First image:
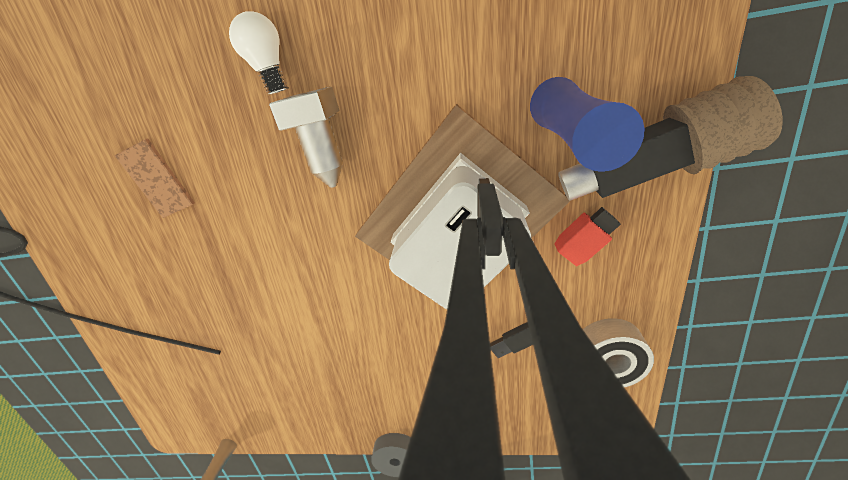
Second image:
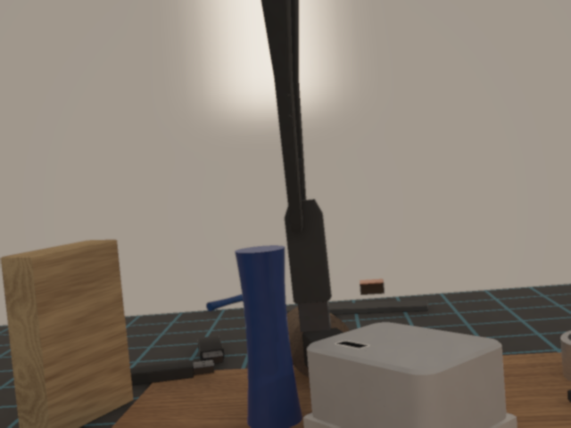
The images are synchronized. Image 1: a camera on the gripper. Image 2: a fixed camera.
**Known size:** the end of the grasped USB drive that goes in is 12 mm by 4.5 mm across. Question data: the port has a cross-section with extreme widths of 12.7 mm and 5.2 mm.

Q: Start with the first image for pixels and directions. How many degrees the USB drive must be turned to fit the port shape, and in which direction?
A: 41° clockwise

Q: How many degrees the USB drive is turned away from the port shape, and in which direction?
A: 41° counterclockwise

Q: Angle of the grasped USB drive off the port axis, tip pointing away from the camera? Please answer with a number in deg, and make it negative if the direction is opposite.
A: 1
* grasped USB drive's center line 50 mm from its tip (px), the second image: (302, 206)
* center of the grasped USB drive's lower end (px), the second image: (316, 330)
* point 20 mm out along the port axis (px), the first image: (458, 238)

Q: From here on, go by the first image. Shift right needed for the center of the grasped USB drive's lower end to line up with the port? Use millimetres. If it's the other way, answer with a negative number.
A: -12.6

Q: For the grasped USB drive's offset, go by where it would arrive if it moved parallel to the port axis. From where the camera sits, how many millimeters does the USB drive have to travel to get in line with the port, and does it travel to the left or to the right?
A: 12.6 mm, to the left
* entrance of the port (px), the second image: (352, 344)
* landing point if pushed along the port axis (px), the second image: (316, 338)
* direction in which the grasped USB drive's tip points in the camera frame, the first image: [0.08, -0.43, 0.90]
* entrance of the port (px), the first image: (458, 219)

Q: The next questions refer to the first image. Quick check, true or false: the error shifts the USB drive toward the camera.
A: True

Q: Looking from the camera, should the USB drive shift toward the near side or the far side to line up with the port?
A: Far side
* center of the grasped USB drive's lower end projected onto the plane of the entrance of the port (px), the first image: (483, 188)
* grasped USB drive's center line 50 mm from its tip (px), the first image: (492, 239)
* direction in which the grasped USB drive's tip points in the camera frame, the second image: [0.11, 0.99, 0.06]
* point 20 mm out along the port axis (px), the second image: (347, 293)

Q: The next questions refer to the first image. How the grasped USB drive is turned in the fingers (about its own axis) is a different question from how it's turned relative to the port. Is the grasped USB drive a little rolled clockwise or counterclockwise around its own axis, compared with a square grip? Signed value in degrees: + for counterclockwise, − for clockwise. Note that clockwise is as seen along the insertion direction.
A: 0
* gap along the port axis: 3.4 mm
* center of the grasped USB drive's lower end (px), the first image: (483, 191)

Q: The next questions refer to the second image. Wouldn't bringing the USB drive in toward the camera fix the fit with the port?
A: Yes

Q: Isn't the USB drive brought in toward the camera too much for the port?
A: No
